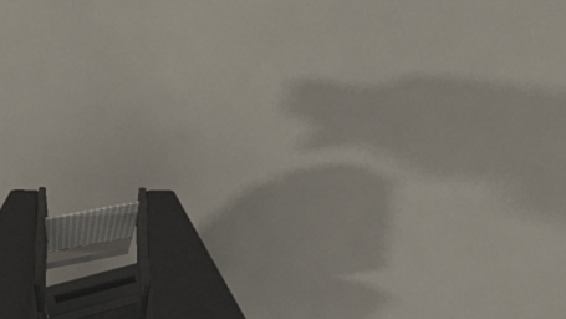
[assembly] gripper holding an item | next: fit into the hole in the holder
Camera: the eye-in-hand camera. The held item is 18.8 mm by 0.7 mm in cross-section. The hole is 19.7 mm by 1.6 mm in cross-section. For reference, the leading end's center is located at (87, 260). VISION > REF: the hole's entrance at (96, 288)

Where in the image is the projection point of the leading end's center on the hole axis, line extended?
(97, 270)
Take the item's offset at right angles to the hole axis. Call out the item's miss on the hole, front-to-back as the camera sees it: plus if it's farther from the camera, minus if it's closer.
+2.5 mm
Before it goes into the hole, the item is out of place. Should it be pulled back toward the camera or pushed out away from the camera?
Pulled back
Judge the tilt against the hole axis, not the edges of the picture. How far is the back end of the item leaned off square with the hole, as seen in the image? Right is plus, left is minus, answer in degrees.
2°
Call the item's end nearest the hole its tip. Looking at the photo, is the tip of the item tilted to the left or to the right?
To the left.
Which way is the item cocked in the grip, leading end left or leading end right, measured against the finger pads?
Left
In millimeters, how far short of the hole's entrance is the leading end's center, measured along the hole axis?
9.4 mm
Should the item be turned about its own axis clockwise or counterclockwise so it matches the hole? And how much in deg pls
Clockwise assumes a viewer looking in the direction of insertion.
4° counterclockwise
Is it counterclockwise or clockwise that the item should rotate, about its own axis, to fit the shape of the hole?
Counterclockwise
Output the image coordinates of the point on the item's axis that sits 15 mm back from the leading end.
(90, 234)
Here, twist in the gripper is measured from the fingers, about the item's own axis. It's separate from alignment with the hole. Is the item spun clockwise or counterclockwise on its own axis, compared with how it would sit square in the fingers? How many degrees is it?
13° counterclockwise
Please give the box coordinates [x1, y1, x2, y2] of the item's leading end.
[46, 251, 127, 269]
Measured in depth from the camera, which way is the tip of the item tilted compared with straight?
Away from the camera
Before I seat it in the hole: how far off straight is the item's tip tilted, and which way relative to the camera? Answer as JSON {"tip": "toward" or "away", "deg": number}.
{"tip": "away", "deg": 7}
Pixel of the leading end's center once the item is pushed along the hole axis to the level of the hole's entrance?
(86, 278)
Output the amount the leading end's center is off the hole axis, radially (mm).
3.4
